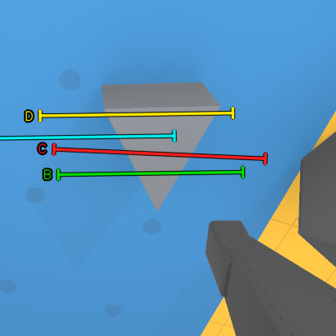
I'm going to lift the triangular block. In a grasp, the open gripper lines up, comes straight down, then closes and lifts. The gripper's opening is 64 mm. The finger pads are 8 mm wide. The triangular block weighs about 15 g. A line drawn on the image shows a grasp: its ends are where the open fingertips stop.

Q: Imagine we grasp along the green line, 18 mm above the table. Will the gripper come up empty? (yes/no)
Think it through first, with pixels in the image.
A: Open fingertips: (58, 174) and (242, 172)
Way in: clear.
The fingers overlap it by 6 mm from their tips.
Width at the pads: 14 mm
Once gripped, the pads press on it about 25° from head-on.
Weight: about 15 g
Center of mass: (155, 129), 14 mm horizontally from the middle of where it's gripped
The pads can hold that.
Answer: no
